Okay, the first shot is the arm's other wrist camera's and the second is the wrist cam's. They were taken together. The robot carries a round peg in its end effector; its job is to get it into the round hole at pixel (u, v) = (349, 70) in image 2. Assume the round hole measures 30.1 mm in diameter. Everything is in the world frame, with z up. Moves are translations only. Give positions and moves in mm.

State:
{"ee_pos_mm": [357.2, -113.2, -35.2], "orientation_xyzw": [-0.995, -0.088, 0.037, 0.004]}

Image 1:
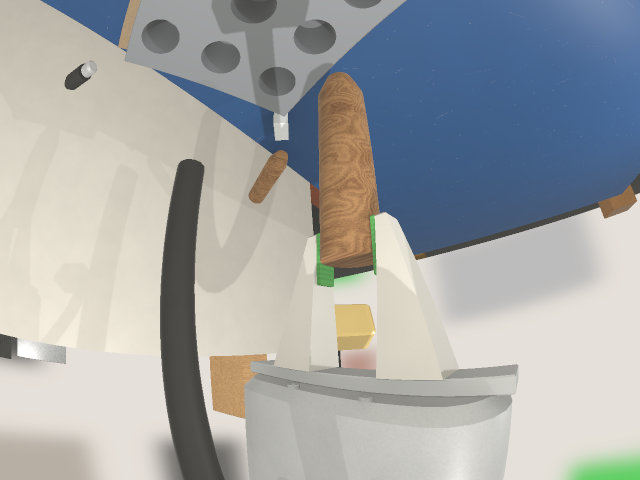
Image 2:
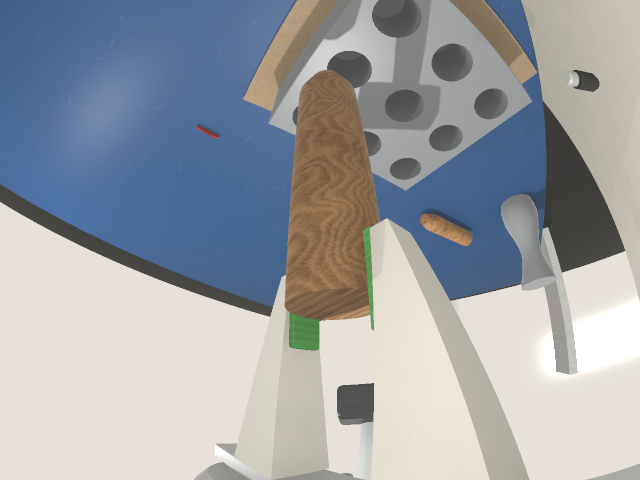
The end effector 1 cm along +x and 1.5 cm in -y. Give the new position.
[367.2, -128.2, -35.2]
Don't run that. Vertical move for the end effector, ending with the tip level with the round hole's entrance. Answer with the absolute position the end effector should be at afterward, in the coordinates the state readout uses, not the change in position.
[357.2, -113.2, -76.7]
